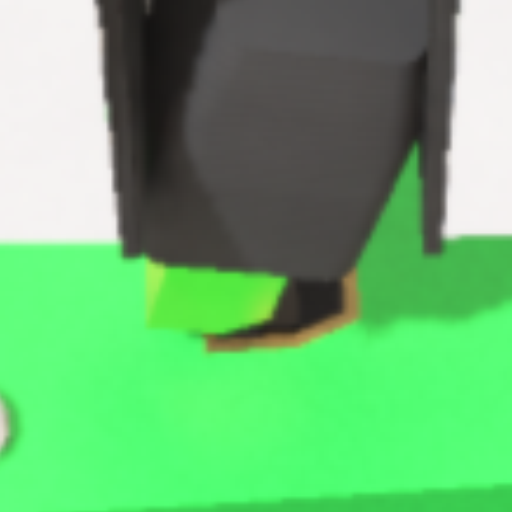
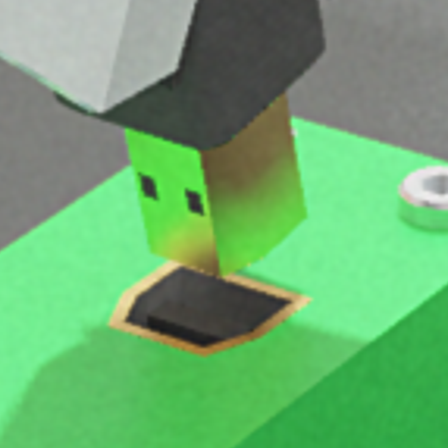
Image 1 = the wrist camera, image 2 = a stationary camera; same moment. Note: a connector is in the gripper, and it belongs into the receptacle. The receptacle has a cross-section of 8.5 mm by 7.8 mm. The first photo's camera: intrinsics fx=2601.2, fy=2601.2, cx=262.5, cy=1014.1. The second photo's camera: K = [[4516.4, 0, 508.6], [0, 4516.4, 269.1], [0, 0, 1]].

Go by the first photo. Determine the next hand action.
Swing the connector's back end 12° left, pivoting on its tip. Roll it 3° counterclockwise, as seen from its back end. Shift the connector 4.2 mm right and 1.4 mm away from the camera. Then guide it straight in.
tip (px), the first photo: (206, 271)
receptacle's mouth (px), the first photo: (277, 270)
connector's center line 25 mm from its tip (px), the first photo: (293, 36)
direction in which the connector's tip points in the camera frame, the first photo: [-0.19, 0.19, 0.96]
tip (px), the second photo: (221, 235)
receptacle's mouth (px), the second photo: (200, 309)
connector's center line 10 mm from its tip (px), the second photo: (196, 104)
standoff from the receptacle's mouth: 2.8 mm
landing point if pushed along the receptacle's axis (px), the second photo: (222, 276)
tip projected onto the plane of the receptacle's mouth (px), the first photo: (208, 294)
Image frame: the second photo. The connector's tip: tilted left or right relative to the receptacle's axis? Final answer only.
right
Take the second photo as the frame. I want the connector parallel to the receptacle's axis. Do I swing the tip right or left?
left
